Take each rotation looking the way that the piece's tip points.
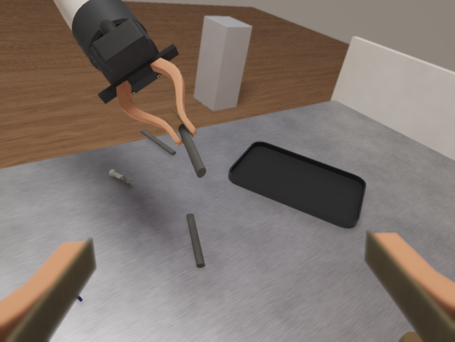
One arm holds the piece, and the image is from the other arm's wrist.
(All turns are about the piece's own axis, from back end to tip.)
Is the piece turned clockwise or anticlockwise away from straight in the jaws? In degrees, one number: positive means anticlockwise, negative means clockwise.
-31
